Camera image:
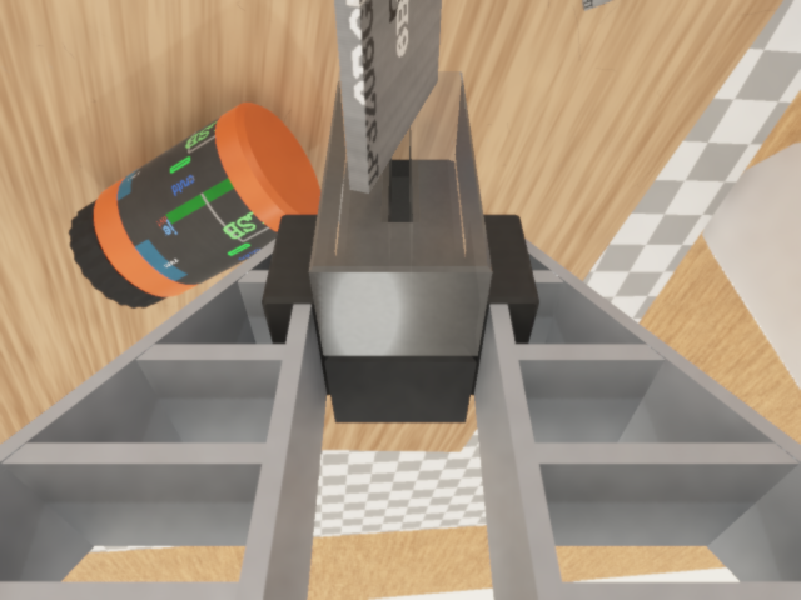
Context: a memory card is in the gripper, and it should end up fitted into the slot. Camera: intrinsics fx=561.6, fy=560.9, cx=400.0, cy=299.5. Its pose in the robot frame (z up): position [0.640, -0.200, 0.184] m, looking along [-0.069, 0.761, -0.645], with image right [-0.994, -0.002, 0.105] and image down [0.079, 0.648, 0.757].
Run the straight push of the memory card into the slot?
No. Turn the memory card 19 deg counterclockwise, as seen from its tail end. Then slide it straight in.
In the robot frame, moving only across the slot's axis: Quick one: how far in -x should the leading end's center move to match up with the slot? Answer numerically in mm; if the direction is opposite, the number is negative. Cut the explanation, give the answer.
0.2
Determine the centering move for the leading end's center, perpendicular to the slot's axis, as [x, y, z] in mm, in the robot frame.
[-0.2, 0.0, 0.0]
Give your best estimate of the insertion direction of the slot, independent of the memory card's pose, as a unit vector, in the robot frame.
[0.00, 1.00, 0.02]
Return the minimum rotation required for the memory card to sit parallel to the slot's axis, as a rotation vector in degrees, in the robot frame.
[0, 0, 0]
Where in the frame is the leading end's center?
(398, 130)
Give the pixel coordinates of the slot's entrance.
(400, 149)
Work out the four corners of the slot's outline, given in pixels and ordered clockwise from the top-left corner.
(390, 96), (410, 96), (413, 217), (387, 217)
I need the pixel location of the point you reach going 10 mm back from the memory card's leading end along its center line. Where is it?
(398, 42)
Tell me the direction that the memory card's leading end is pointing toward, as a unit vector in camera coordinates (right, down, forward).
[0.00, 0.66, 0.75]
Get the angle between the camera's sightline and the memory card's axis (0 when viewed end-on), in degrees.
58
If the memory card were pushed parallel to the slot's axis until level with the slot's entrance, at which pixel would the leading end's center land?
(398, 149)
